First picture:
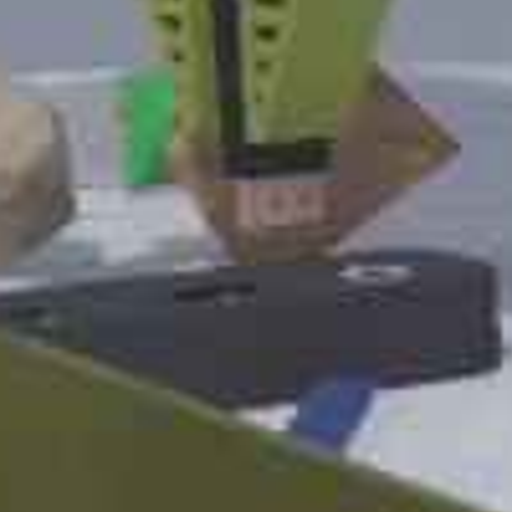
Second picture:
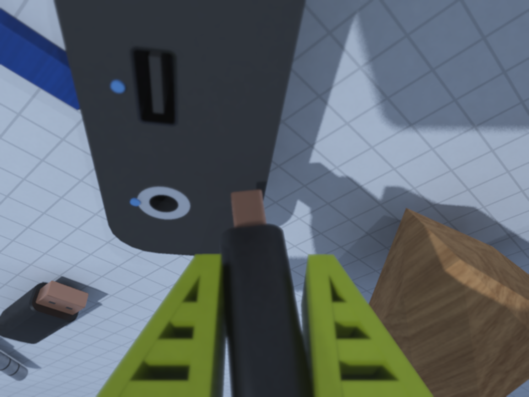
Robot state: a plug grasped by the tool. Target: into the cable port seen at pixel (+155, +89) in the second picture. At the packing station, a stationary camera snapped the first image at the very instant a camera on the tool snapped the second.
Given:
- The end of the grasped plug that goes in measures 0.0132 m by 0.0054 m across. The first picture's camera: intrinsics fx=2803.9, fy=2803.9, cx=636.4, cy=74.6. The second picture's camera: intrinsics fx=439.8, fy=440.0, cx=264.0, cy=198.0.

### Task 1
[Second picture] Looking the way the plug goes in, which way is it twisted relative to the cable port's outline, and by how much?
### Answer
Counterclockwise, 8°

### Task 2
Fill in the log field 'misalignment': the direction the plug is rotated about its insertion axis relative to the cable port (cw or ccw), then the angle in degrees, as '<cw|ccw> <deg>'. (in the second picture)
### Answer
ccw 8

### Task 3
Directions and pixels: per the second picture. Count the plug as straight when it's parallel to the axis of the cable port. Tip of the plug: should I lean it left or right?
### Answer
Right.

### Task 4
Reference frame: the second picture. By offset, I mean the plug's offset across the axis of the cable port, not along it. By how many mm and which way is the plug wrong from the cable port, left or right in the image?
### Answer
17.5 mm right

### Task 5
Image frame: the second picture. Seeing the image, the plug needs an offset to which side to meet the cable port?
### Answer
The left

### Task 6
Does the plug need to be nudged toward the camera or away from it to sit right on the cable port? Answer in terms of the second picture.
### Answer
Toward it

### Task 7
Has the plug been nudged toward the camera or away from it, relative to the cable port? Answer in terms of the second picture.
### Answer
Away from it
